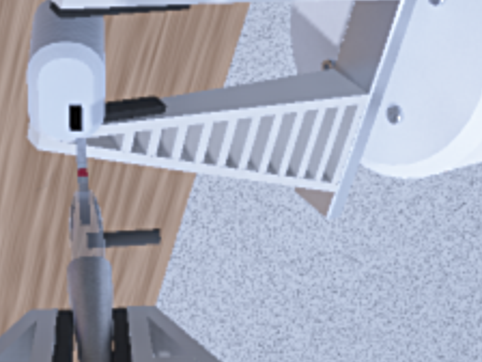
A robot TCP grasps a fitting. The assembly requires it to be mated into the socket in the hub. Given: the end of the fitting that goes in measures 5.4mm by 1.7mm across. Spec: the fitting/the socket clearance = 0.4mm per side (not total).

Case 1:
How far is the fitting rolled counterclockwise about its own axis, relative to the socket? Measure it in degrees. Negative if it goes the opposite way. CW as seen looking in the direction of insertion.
2
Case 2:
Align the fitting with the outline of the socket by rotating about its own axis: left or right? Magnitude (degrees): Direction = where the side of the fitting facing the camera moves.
Right, 2°
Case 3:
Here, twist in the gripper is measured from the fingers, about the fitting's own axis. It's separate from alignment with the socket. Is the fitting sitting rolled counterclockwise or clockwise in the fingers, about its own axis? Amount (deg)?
0°
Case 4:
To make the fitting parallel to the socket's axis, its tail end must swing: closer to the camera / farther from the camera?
Farther
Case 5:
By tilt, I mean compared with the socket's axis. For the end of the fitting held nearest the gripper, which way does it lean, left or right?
right
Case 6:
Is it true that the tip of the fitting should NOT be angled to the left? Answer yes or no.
yes
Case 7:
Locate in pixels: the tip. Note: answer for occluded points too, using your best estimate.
[80, 146]
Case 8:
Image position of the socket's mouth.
[75, 118]
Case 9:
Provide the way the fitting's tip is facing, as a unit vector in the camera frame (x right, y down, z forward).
[-0.18, -0.55, 0.82]
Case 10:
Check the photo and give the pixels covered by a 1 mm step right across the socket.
5.2
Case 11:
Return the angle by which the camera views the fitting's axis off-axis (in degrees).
34°
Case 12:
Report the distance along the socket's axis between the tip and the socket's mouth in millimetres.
10 mm
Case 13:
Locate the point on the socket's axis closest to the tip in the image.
[75, 149]
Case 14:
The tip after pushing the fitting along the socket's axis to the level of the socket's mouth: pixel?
[81, 115]
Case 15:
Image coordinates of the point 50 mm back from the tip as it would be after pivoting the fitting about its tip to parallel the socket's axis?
[82, 358]
